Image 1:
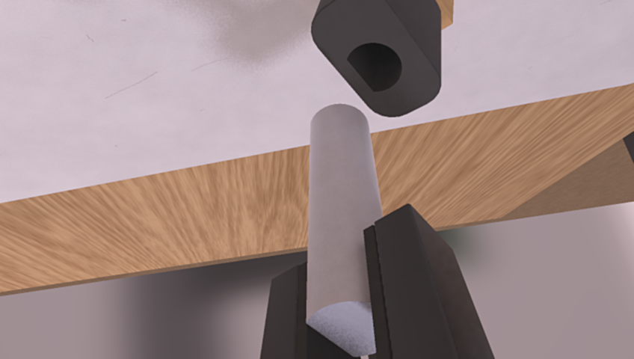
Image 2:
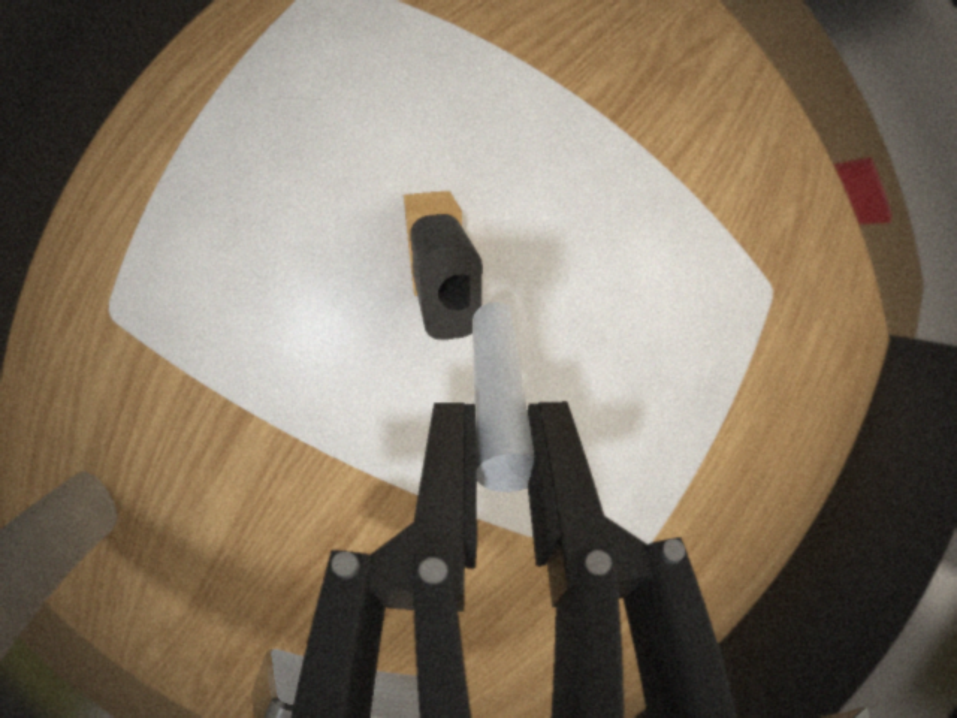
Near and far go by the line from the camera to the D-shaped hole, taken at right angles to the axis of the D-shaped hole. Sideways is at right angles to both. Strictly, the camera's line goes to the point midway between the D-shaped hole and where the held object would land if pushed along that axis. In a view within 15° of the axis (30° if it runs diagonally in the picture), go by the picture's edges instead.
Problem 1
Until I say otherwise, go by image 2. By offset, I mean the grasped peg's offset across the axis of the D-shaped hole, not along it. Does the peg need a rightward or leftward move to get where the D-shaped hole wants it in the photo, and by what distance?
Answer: Leftward, 8.2 mm
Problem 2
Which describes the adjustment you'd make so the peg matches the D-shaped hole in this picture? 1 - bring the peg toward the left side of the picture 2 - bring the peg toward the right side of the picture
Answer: 1
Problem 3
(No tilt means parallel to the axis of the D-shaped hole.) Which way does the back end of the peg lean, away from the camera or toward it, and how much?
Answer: Toward the camera, 5.4 degrees.
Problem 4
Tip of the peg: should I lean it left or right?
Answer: Left.
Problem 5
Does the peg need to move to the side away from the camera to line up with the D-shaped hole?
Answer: No
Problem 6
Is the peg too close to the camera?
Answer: No.
